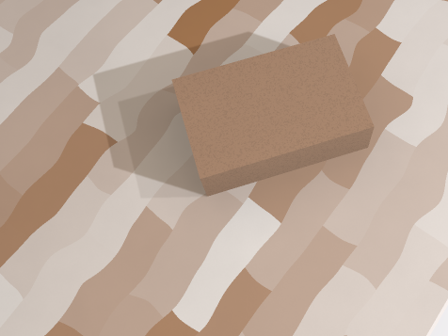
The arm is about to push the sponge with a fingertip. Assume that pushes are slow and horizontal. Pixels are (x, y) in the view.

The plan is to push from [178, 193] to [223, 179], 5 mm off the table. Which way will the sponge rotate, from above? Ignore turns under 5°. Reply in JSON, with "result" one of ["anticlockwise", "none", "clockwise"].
{"result": "anticlockwise"}
